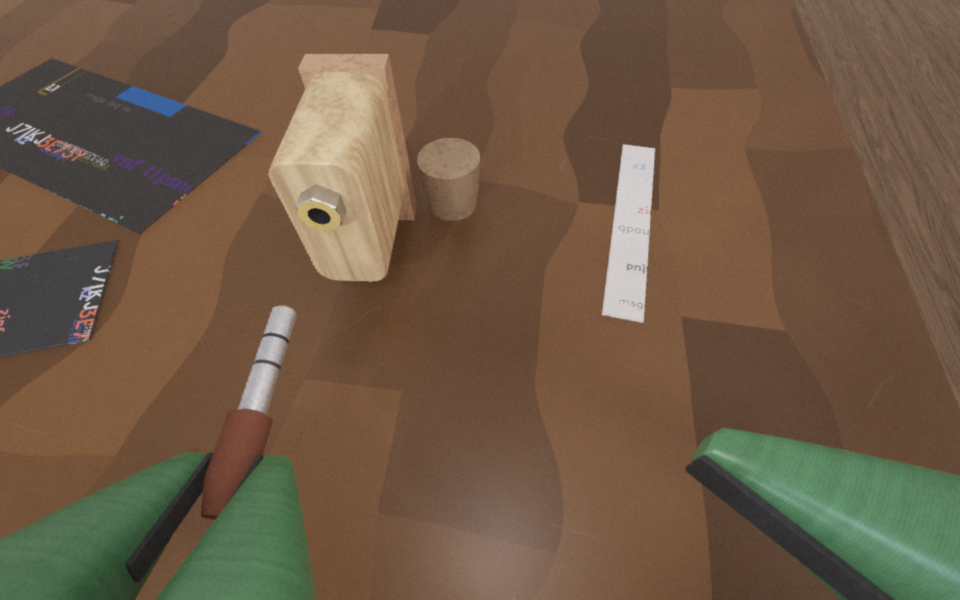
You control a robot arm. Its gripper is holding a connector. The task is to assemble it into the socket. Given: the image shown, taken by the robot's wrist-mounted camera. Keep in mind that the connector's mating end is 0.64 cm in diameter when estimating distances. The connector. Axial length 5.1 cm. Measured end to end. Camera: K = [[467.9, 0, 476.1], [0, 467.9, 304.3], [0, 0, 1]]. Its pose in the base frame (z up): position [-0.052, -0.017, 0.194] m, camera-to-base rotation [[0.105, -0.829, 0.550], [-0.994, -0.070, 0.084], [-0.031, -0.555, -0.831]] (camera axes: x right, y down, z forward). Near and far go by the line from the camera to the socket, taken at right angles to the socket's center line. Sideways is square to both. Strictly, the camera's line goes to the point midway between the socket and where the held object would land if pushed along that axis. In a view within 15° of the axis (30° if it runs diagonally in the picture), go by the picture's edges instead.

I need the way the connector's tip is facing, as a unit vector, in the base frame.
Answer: [1.00, 0.06, -0.01]

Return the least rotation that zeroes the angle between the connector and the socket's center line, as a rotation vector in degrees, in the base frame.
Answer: [0, 0, -1]

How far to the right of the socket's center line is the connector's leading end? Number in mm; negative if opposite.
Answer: -1

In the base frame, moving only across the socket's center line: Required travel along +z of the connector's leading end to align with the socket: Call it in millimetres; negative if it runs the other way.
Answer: 0

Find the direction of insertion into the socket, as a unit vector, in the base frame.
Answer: [1.00, 0.05, 0.00]

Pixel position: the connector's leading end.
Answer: (285, 309)

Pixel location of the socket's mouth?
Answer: (319, 216)

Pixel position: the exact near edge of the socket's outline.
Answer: (321, 209)

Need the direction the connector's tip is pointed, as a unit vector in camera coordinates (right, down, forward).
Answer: [0.04, -0.83, 0.56]

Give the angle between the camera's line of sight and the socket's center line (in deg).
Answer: 50°

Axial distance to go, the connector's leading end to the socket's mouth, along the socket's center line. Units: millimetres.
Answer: 35 mm

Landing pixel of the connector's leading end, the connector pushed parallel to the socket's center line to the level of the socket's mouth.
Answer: (317, 215)

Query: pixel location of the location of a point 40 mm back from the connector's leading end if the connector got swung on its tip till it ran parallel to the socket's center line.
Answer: (234, 461)

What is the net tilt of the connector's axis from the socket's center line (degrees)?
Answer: 1°
